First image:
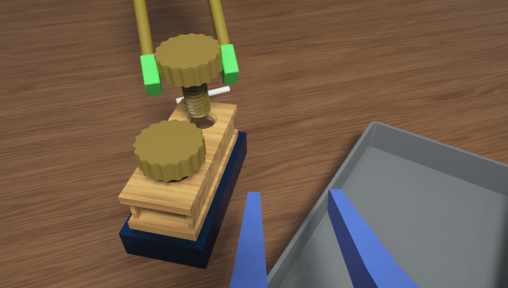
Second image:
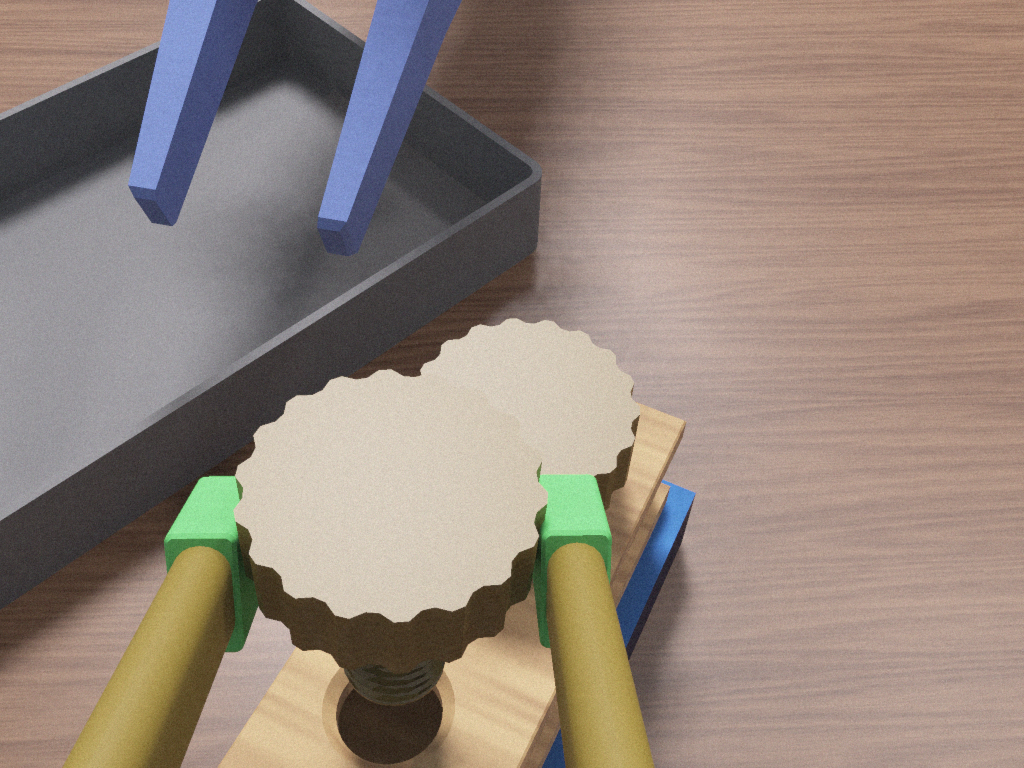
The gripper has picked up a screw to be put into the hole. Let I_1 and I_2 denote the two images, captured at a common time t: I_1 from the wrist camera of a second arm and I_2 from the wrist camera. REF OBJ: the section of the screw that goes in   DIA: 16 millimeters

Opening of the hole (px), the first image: (201, 119)
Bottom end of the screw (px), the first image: (199, 110)
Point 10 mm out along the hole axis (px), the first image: (200, 107)
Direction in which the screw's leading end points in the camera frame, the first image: [0.04, 0.71, 0.71]
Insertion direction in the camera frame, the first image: [0.01, 0.75, 0.66]
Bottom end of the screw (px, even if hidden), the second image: (394, 660)
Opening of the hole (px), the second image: (388, 706)
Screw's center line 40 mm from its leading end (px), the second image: (392, 507)
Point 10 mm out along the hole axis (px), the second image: (384, 680)
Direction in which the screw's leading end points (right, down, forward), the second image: [-0.08, 0.66, 0.75]
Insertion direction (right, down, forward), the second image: [-0.03, 0.62, 0.79]
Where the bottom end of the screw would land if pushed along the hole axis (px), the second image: (398, 687)
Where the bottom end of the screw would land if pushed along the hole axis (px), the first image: (200, 122)
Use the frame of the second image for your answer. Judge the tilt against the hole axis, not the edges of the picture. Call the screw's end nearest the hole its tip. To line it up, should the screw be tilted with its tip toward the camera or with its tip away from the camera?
Tilt it 2.8° with its tip away from the camera.
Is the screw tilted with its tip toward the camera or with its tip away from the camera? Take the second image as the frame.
It's tilted 2.8° with its tip toward the camera.
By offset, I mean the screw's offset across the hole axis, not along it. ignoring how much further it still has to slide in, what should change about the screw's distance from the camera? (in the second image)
make it closer
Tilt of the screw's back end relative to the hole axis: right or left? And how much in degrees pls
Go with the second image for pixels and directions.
Right, 3.3 degrees
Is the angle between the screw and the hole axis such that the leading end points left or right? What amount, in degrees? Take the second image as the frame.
Left, 3.3 degrees
